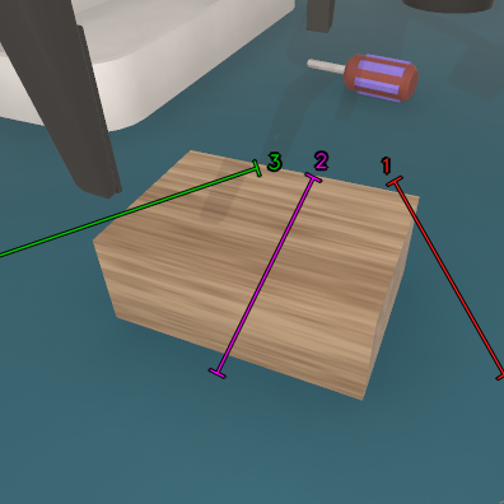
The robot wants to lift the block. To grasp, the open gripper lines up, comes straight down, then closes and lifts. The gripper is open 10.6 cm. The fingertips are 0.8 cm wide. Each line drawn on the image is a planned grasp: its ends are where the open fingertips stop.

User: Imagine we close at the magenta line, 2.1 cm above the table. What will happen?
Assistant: It's held firmly, and lifts cleanly.
